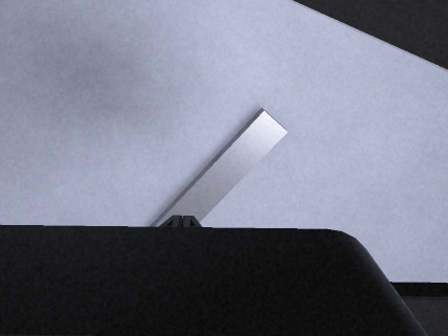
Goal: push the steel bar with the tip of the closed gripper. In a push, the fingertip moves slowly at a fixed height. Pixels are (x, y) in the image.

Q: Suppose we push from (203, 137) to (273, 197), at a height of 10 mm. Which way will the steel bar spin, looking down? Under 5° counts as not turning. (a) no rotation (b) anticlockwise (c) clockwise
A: c
